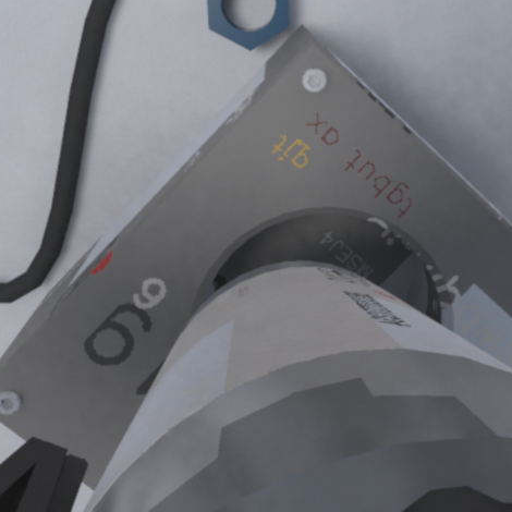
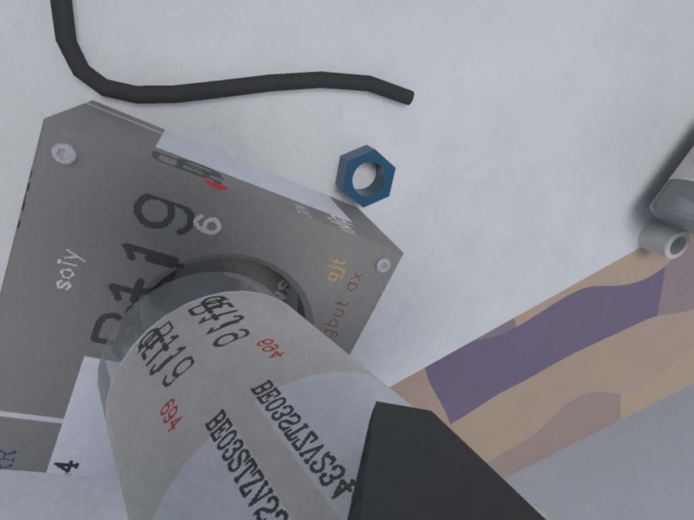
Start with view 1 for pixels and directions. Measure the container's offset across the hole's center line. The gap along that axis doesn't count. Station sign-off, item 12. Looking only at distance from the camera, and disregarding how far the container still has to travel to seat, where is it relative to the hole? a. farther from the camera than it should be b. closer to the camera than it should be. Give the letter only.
a

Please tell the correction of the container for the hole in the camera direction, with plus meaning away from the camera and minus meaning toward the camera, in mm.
-3.5 mm

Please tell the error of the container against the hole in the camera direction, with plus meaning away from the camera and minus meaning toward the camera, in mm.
+3.5 mm

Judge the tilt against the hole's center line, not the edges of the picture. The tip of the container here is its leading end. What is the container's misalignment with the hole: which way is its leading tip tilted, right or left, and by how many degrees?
Left, 4 degrees

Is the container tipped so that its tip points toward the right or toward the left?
Its tip points toward the left.

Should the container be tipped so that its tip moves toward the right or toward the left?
Its tip should move toward the right.

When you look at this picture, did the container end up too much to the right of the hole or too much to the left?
left

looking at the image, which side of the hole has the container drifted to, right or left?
left

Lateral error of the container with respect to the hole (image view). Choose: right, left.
Left

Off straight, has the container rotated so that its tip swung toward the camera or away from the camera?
Away from the camera
